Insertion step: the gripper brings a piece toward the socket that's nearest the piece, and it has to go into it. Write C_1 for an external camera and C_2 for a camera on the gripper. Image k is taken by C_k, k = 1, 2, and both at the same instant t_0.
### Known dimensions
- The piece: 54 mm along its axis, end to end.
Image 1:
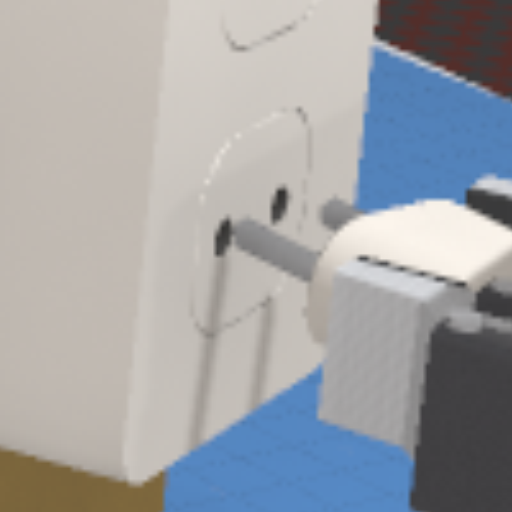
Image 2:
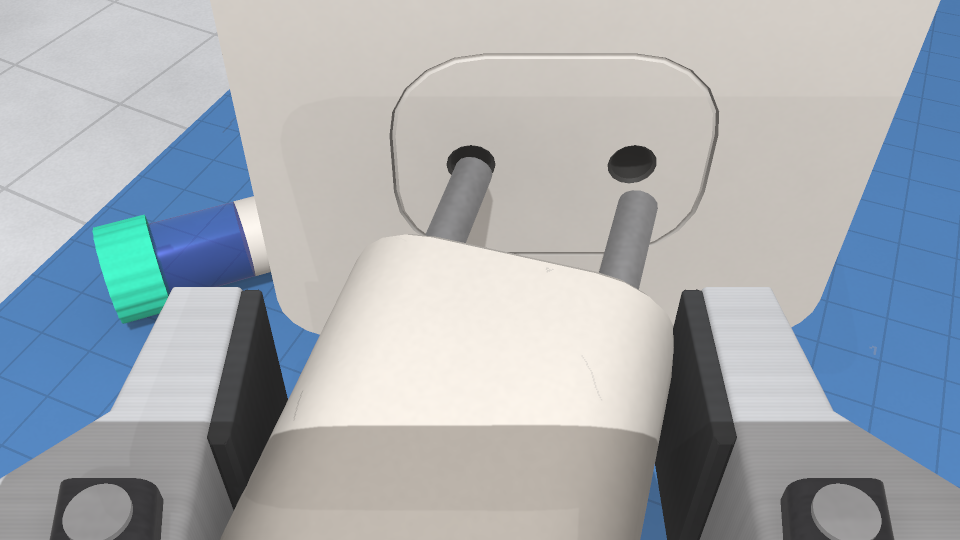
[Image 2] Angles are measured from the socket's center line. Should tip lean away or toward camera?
away

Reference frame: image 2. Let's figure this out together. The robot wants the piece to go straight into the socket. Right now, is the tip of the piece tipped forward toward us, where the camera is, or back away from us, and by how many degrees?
Forward toward us, 3 degrees.

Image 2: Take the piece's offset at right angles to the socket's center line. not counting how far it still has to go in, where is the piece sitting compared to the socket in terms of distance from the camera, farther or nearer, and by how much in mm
nearer, 1.1 mm

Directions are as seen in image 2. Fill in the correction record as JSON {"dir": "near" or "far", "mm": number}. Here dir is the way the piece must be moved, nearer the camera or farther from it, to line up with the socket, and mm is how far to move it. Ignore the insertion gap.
{"dir": "far", "mm": 1.1}

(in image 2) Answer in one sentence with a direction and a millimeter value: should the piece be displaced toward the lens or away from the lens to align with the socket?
It should be displaced 1.1 mm away from the lens.

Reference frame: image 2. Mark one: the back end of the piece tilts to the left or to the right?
left
